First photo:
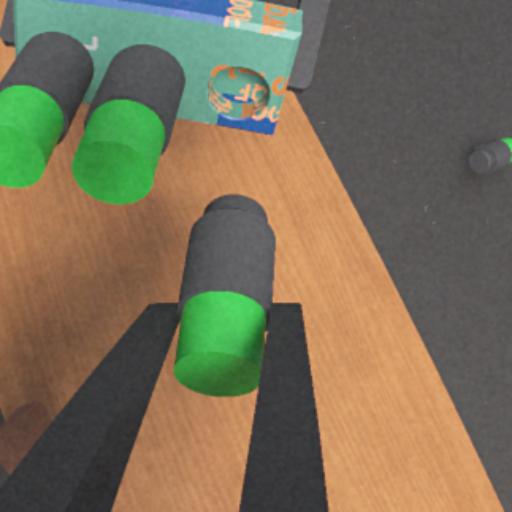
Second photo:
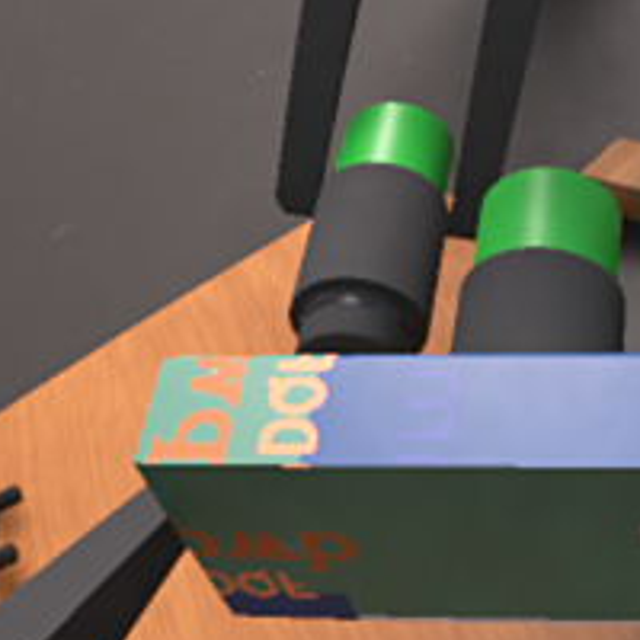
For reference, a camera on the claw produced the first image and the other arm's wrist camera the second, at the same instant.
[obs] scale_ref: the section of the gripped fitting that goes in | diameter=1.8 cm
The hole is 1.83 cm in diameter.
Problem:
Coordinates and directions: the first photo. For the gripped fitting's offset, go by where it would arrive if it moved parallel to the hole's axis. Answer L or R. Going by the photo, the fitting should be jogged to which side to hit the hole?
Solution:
L

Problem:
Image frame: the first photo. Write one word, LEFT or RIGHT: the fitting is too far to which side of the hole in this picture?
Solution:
RIGHT

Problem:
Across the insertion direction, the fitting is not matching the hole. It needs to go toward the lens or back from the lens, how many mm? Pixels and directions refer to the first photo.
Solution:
Toward the lens, 20.1 mm.

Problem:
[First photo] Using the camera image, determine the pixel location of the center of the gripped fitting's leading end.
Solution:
[235, 216]

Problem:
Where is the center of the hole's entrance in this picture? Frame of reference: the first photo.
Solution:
[238, 94]

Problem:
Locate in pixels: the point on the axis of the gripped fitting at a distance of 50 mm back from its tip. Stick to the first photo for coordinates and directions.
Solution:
[218, 373]

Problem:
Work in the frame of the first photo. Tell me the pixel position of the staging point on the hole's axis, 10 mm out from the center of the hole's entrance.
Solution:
[235, 114]

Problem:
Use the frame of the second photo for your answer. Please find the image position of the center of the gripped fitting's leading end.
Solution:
[349, 368]

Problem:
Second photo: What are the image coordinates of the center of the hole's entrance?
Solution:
[318, 459]

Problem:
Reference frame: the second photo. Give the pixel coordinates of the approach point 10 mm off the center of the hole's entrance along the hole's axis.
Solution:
[331, 396]

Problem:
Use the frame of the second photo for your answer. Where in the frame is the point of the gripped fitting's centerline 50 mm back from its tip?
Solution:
[398, 148]

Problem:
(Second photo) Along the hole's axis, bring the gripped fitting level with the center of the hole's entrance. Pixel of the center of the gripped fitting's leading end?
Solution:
[317, 535]

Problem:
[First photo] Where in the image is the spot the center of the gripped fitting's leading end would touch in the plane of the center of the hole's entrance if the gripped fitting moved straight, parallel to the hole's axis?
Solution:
[244, 148]

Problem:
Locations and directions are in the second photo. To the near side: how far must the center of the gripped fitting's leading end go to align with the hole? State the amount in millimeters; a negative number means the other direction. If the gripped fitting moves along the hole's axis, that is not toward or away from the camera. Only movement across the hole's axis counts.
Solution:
20.4
